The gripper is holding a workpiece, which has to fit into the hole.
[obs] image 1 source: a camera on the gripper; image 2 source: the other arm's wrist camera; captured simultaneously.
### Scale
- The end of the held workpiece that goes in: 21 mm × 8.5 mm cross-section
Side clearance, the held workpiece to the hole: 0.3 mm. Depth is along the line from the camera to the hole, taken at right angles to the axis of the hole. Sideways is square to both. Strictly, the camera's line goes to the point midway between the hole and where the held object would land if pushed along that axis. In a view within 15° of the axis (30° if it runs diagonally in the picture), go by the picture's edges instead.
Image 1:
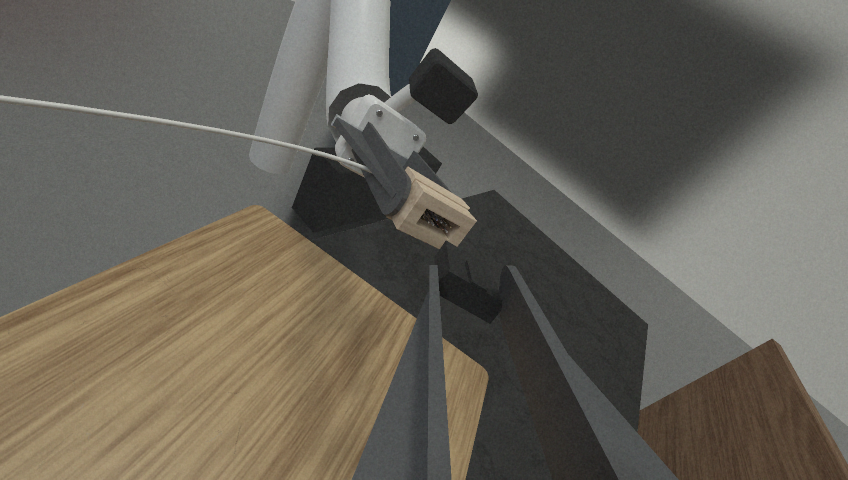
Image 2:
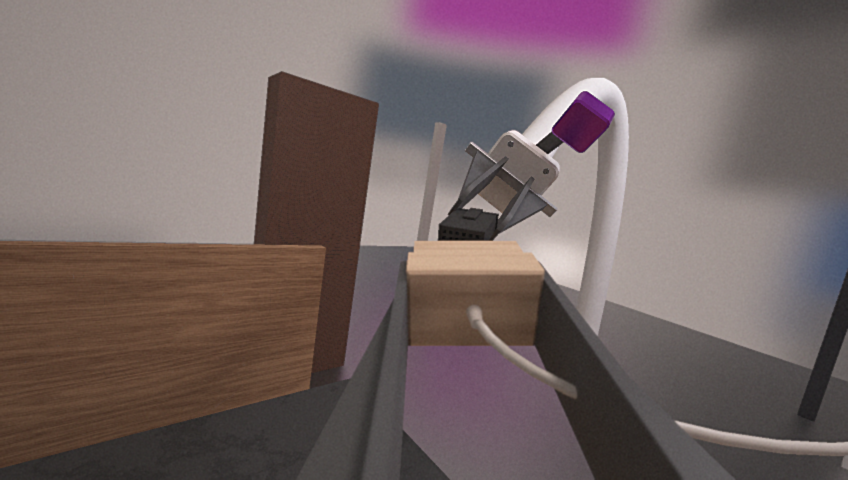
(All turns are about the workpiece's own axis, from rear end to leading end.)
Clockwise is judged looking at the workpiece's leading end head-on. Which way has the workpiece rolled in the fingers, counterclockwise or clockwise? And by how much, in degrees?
counterclockwise, 32 degrees
